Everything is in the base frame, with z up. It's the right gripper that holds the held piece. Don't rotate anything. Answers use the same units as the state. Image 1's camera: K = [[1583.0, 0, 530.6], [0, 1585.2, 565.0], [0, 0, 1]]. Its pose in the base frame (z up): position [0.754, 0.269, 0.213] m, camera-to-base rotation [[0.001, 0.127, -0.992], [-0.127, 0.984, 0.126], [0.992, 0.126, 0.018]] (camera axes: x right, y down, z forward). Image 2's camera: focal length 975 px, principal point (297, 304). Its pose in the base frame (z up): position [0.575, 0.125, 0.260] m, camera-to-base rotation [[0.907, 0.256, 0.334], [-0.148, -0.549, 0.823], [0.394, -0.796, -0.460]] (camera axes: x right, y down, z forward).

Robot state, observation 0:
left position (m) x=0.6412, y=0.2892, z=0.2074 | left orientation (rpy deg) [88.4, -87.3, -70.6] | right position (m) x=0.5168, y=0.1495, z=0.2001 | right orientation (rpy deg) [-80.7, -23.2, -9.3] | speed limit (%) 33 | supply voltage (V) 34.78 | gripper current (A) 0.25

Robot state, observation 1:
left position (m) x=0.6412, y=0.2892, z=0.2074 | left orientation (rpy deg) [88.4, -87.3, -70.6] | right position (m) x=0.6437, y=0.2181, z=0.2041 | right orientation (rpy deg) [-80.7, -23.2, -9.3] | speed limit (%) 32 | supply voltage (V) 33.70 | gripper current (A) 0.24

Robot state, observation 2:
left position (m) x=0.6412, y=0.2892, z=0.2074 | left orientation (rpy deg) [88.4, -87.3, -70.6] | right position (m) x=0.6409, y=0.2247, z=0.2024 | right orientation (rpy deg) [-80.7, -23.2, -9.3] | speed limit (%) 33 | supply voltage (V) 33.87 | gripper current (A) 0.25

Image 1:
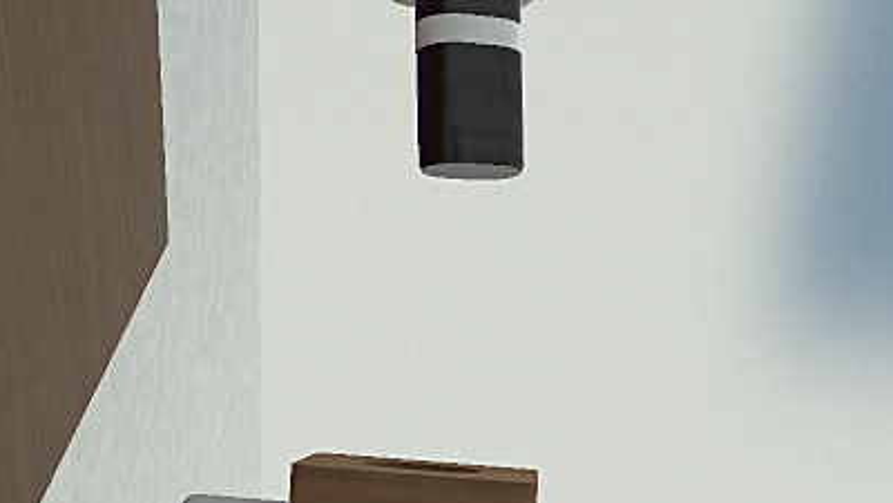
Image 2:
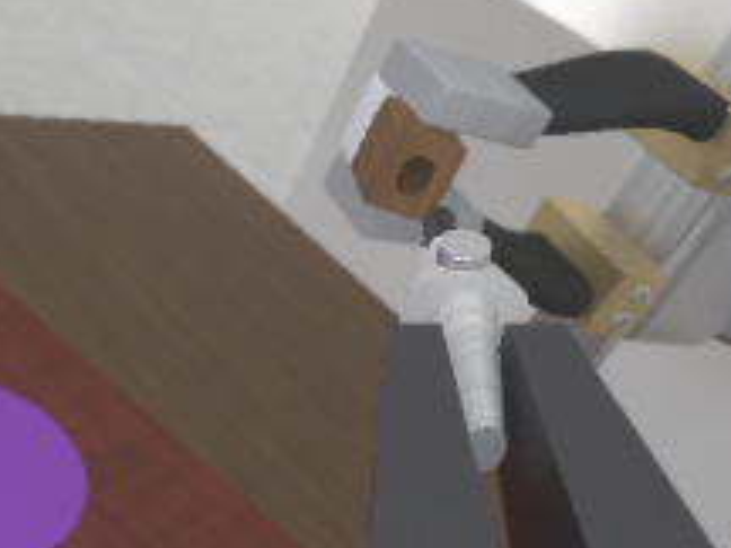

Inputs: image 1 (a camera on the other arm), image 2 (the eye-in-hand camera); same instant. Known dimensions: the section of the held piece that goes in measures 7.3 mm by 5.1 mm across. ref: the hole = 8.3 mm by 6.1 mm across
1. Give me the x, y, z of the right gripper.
x=0.6409, y=0.2247, z=0.2024
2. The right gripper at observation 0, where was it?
x=0.5168, y=0.1495, z=0.2001
